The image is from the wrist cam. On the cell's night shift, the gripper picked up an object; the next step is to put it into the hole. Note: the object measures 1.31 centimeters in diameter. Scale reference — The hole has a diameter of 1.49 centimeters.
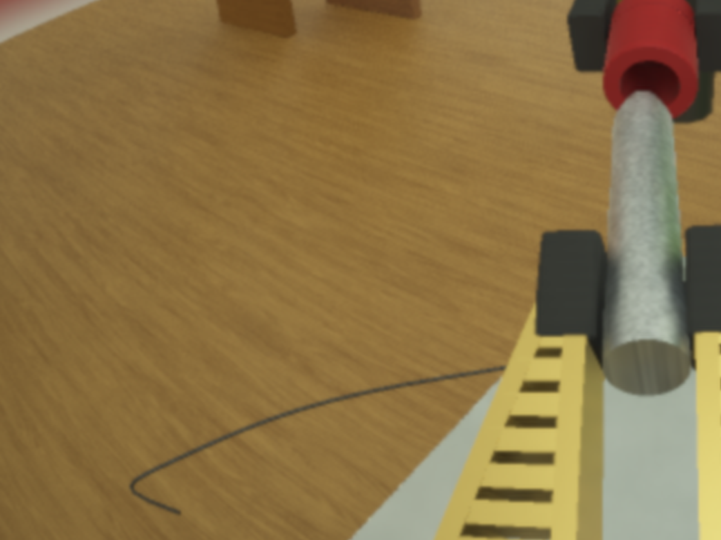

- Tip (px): [642, 107]
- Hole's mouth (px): [649, 86]
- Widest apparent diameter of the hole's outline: 61 px
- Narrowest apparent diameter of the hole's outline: 50 px
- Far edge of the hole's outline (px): [648, 110]
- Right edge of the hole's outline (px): [680, 88]
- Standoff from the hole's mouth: 9.9 mm
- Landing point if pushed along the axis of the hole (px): [644, 82]
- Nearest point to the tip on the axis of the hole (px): [648, 110]
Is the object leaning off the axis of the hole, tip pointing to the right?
No
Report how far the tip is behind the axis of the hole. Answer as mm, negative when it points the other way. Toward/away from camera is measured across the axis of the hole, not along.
-0.9
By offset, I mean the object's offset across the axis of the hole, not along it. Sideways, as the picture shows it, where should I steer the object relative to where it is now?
Further right
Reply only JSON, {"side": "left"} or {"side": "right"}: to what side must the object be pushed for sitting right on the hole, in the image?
{"side": "right"}
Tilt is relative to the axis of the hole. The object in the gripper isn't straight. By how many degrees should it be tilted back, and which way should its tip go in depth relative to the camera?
7°, tip toward the camera
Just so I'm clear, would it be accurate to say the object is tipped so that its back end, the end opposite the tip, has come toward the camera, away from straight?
Yes
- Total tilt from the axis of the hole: 7°
